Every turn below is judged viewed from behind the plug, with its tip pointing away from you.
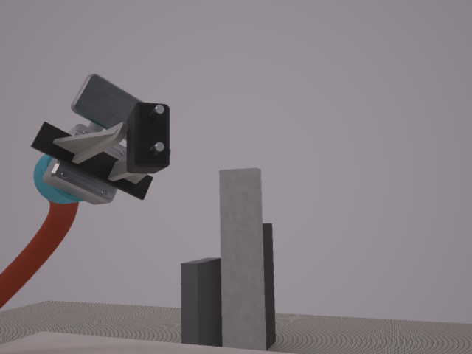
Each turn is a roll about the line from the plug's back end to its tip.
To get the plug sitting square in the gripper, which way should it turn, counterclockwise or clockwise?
counterclockwise
